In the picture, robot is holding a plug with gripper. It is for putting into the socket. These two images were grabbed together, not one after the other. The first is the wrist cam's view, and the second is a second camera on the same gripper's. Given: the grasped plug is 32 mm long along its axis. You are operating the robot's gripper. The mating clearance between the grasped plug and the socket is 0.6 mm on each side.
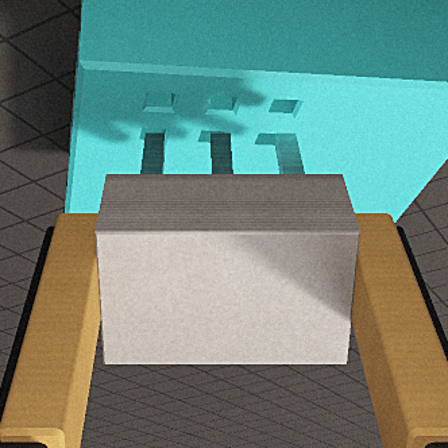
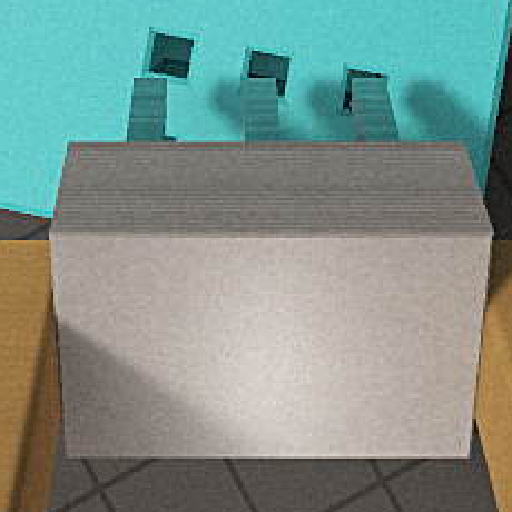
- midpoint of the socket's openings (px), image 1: (217, 123)
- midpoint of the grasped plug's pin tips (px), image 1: (220, 168)
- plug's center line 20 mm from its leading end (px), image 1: (223, 243)
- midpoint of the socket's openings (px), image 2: (259, 123)
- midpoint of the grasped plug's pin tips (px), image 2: (258, 137)
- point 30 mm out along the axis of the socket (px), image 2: (249, 172)
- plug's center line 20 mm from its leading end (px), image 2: (264, 257)
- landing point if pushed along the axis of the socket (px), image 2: (261, 123)
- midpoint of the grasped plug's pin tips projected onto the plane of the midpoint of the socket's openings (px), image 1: (215, 123)

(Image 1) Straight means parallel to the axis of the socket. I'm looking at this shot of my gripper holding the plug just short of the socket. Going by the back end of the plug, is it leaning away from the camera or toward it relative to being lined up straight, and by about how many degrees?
Toward the camera, 25°

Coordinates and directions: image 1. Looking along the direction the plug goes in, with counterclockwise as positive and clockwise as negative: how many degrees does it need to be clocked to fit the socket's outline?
-9°

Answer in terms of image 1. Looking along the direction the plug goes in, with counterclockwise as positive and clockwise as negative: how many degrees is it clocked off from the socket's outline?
9°

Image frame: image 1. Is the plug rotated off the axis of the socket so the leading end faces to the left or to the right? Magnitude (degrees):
1° right
